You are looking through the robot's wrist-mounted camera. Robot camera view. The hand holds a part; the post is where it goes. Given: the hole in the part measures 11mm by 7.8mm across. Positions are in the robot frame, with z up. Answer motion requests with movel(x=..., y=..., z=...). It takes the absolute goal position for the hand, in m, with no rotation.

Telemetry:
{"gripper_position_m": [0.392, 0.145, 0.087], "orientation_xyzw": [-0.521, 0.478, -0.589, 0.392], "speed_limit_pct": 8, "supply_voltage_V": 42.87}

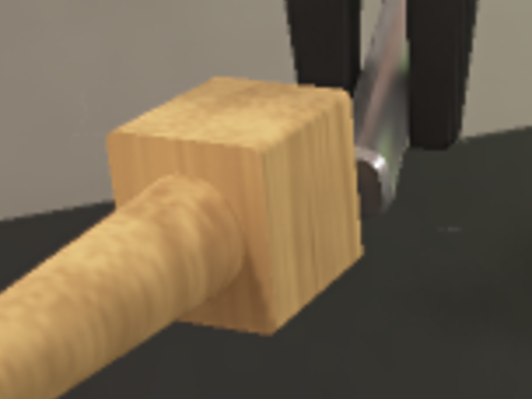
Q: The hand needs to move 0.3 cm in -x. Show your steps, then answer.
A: Now at [0.392, 0.145, 0.087]
Move by [-0.003, 0.000, 0.000]
x: 0.392 - 0.003 = 0.389
y: 0.145 + 0.000 = 0.145
z: 0.087 + 0.000 = 0.087
Final answer: movel(x=0.389, y=0.145, z=0.087)
